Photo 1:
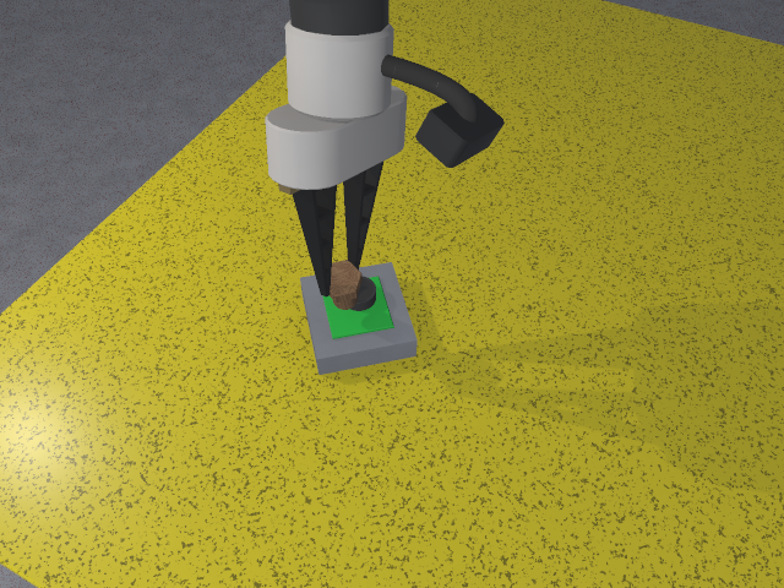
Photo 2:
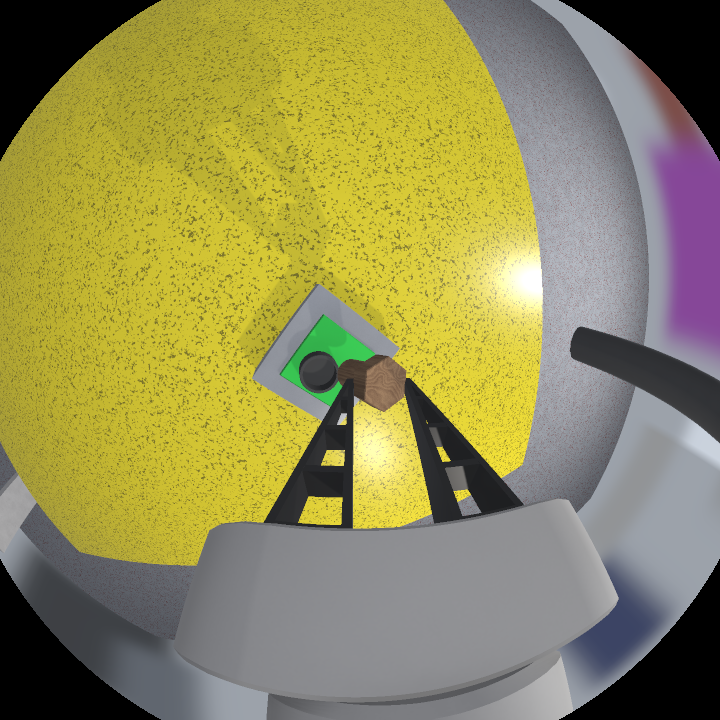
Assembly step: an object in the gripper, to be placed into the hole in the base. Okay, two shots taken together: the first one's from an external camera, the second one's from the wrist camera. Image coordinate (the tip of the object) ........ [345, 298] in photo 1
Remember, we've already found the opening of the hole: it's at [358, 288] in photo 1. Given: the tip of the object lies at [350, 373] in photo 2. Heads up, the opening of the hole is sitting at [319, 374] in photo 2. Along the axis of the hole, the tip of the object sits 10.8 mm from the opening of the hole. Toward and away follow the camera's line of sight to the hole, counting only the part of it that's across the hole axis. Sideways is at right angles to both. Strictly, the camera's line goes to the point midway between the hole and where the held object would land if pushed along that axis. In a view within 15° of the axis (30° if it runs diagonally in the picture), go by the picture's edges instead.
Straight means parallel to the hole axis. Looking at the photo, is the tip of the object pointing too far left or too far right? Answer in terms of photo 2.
It's pointing too far left.
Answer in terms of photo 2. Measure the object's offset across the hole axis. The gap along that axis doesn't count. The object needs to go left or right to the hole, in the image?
Left
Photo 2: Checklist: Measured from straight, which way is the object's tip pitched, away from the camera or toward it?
The tip is pitched 3° away from the camera.
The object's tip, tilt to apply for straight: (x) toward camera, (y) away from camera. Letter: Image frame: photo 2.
x
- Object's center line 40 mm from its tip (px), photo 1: [341, 280]
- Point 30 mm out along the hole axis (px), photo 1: [358, 267]
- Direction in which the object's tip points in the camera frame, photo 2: [-0.49, -0.10, 0.87]
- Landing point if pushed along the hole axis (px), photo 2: [347, 369]
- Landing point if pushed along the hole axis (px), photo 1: [345, 305]
